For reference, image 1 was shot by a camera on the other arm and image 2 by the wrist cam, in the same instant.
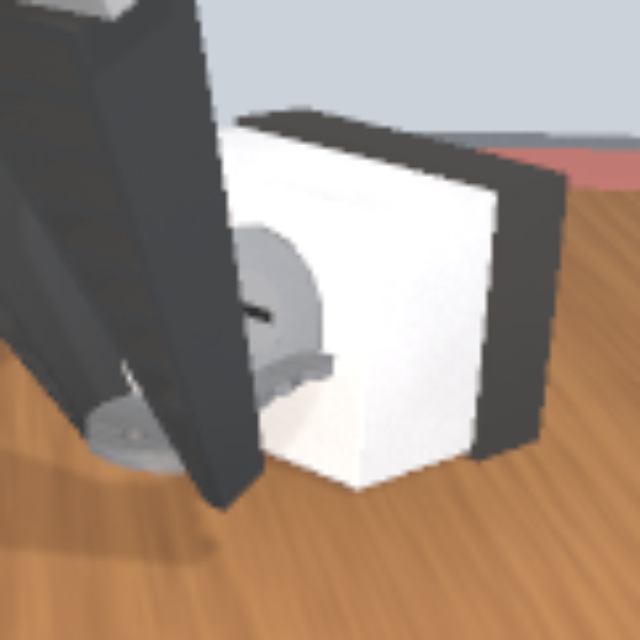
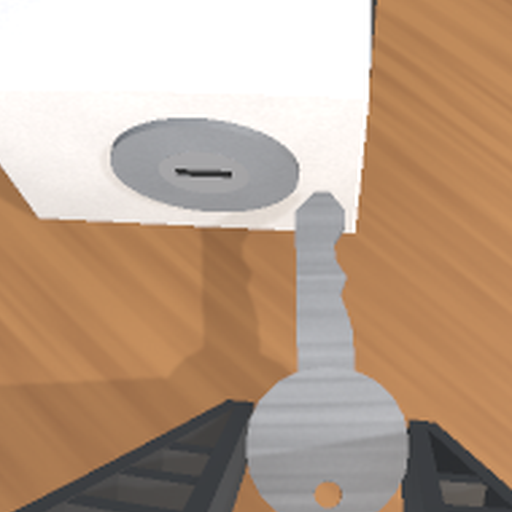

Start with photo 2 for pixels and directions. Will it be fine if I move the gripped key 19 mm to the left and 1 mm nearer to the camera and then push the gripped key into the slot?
No. Swing the gripped key's tail end 4.7 degrees to the left and 3.1 degrees nearer to the camera, pivoting on its leading end. Then make that move, and guide it straight in.
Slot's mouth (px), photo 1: (253, 311)
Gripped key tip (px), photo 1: (328, 359)
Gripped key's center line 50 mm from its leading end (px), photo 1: (119, 450)
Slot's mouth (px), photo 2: (203, 173)
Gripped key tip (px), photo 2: (321, 194)
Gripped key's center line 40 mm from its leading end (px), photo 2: (327, 448)
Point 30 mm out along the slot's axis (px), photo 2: (182, 358)
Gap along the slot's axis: 1 mm
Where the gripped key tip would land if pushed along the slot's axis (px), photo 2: (322, 187)
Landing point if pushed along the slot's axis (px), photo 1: (333, 358)
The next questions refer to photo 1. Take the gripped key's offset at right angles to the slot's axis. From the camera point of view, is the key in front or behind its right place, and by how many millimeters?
In front, 15 mm
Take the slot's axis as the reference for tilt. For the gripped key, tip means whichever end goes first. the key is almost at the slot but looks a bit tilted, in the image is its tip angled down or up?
its tip is angled up.
